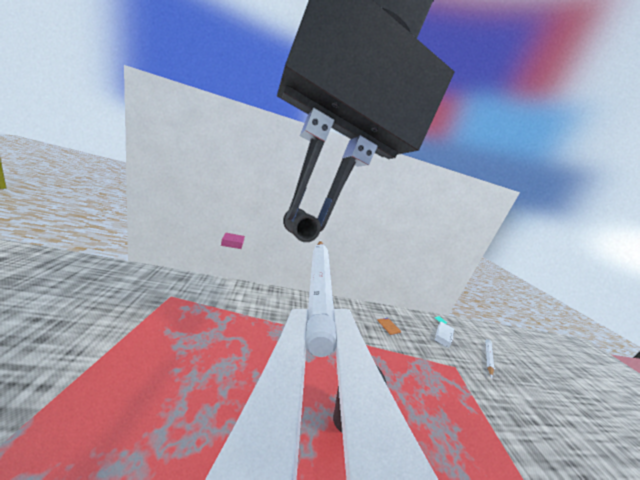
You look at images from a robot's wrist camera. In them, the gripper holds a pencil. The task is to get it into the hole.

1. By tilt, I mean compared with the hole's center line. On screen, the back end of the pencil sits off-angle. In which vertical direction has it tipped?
Down
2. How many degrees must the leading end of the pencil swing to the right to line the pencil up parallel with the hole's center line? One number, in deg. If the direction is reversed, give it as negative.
-17
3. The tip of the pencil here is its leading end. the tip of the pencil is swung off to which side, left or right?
right
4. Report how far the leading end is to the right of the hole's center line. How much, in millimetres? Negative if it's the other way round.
3
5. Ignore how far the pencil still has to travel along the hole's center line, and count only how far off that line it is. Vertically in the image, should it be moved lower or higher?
Higher
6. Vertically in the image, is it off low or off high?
Low
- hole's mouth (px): (307, 228)
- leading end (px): (320, 240)
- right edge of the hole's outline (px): (317, 228)
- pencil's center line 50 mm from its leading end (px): (320, 272)
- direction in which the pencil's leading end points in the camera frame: [0.00, -0.31, 0.95]
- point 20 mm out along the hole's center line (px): (313, 233)
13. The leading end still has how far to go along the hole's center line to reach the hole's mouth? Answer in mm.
Hard to tell at this size: about 20 to 39 mm. A closer look would help.
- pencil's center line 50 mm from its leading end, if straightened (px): (350, 262)
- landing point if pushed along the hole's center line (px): (311, 233)
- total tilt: 17°
